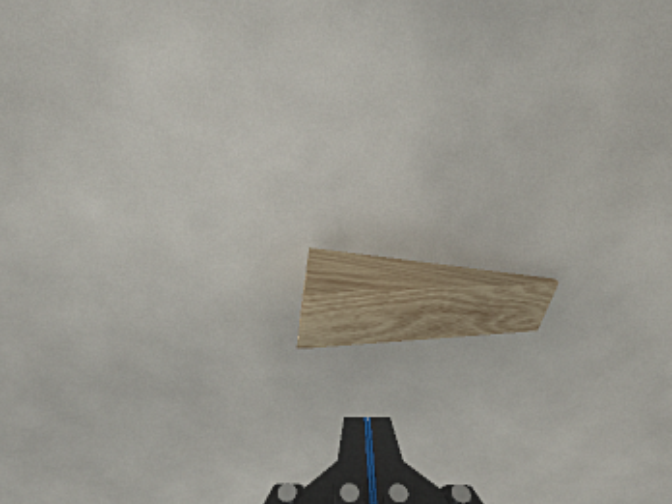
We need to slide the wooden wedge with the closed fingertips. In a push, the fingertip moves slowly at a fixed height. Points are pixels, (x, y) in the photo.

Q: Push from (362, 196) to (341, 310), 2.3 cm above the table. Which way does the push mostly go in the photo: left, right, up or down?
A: down

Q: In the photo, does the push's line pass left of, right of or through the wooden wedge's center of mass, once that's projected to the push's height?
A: Left of it

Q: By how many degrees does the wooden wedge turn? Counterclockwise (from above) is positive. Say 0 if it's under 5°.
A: 23
